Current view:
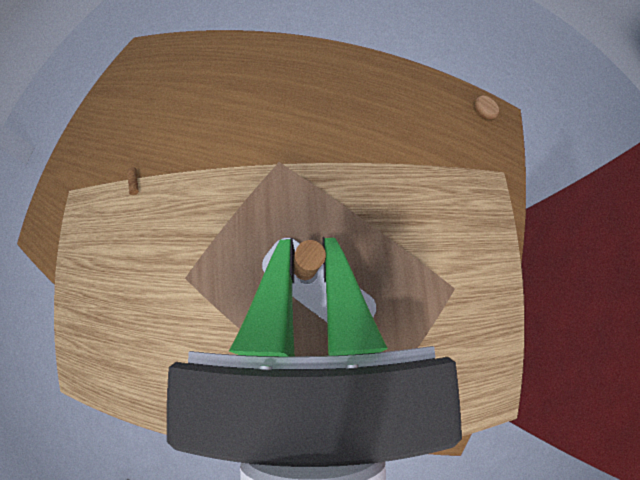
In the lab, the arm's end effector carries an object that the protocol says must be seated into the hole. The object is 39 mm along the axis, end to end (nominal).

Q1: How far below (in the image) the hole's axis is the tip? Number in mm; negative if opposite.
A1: -0.2

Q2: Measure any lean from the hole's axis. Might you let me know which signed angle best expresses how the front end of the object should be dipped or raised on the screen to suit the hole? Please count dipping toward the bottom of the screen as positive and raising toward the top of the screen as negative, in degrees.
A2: -3°

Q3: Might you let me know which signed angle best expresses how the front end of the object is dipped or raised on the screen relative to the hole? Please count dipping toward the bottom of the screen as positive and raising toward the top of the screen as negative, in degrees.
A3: +3°

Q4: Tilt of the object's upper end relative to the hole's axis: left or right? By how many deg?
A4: Right, 7°

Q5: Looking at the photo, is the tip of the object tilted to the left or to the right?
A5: To the left.

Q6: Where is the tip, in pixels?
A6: (305,268)

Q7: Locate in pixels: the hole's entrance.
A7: (307,273)

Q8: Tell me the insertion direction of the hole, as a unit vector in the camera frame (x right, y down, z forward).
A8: [0.01, 0.22, 0.98]

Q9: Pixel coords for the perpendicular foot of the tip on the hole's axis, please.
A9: (304,268)

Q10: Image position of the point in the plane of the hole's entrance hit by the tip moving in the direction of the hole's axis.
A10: (307,273)
